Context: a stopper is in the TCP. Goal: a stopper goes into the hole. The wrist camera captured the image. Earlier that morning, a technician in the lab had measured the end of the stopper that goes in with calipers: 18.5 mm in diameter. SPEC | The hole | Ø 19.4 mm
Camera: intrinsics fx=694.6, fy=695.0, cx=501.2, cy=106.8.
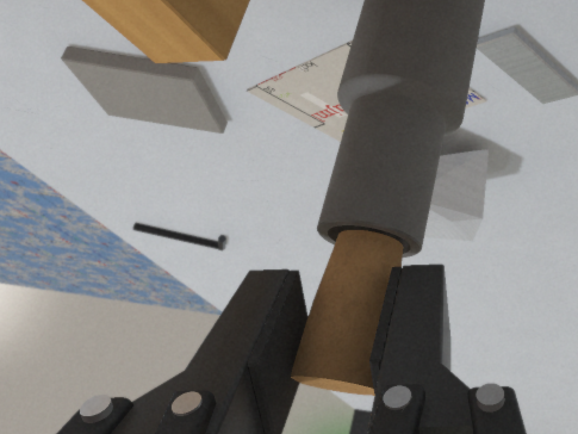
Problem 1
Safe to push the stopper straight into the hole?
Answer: Yes. It's lined up and straight, so guide it straight in.
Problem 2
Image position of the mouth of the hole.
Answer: (369, 240)
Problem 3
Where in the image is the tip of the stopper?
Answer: (370, 241)
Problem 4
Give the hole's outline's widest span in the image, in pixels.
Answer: 84 px
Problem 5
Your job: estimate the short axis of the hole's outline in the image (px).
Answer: 25 px
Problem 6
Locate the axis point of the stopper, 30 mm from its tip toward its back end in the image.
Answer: (338, 378)
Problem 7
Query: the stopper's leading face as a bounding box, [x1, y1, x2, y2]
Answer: [338, 229, 403, 252]
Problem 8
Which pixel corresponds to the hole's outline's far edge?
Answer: (366, 252)
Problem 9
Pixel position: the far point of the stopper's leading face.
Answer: (368, 250)
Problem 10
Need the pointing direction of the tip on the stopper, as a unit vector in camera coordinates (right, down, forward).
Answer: [0.13, -0.86, 0.49]
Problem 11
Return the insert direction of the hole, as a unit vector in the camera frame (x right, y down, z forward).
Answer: [0.13, -0.86, 0.49]
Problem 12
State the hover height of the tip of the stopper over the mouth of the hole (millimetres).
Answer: 0 mm
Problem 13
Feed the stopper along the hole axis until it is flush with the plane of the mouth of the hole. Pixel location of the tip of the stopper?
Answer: (371, 241)
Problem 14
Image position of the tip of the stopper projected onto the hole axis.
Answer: (369, 241)
